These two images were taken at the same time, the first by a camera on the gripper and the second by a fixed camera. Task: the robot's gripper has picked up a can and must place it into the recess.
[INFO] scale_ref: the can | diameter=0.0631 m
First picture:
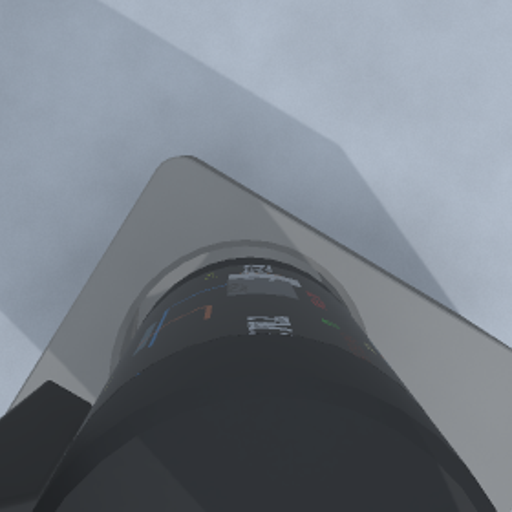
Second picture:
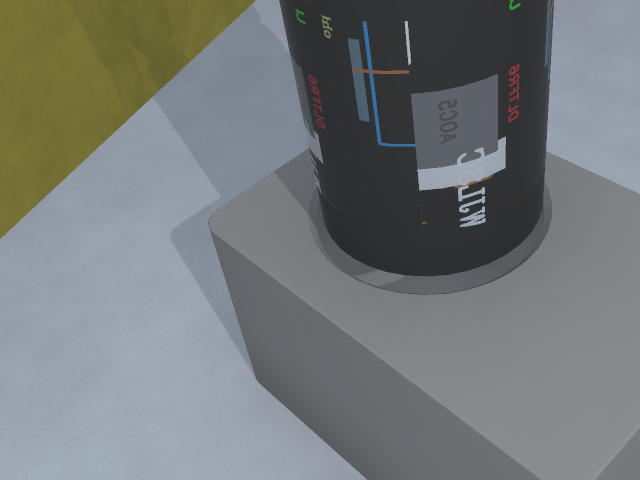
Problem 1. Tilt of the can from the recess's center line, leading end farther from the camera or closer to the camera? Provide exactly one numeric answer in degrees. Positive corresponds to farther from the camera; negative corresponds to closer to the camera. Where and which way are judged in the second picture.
-1
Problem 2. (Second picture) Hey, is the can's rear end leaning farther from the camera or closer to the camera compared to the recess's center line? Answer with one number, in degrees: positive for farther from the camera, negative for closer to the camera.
1
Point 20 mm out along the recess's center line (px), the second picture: (425, 150)
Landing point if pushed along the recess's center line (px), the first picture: (247, 376)
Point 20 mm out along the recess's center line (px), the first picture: (247, 398)
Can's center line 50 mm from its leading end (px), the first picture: (251, 450)
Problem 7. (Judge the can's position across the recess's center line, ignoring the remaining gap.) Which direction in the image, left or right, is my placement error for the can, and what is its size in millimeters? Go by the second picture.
Right, 0.9 mm
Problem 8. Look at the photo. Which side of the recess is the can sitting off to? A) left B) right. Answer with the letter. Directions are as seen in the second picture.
B
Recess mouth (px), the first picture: (243, 373)
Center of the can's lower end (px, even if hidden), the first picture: (247, 377)
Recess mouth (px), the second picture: (427, 204)
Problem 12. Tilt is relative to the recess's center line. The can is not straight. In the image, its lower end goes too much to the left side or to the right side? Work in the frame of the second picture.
right
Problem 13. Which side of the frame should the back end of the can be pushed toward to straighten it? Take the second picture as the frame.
Right
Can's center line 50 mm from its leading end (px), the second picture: (418, 50)
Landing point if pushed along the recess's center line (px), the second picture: (430, 206)
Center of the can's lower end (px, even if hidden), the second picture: (430, 202)
